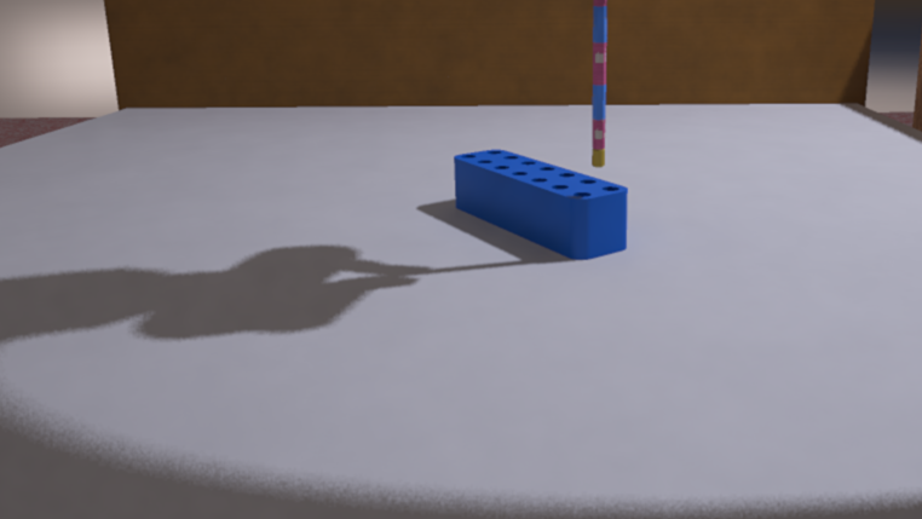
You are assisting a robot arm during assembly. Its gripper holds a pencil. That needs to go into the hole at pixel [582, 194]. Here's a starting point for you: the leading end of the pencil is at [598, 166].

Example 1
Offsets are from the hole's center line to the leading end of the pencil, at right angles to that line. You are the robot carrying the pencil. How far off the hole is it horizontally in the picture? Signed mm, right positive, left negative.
+10.8 mm
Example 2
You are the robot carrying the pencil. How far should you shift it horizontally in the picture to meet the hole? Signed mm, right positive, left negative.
-10.8 mm
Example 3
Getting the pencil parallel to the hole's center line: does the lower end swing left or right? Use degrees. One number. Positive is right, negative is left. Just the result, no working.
0
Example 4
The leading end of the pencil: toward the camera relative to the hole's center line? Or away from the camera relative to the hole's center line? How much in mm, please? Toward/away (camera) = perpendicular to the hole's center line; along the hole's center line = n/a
Can't tell exactly from this view: probably between 14.0 mm toward and 1.0 mm toward. A closer look or another angle would help.
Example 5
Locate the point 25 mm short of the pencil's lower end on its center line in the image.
[598, 129]
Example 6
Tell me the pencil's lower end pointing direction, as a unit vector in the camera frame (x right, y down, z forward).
[0.01, 0.96, 0.27]
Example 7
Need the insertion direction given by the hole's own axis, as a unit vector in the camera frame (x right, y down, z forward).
[0.01, 0.97, 0.24]
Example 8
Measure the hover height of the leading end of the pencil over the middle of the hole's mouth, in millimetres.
20.5
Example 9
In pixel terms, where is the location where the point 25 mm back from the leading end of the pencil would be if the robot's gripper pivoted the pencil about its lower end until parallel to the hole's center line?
[598, 129]
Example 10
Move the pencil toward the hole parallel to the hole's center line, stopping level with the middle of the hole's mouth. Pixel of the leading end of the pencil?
[598, 195]
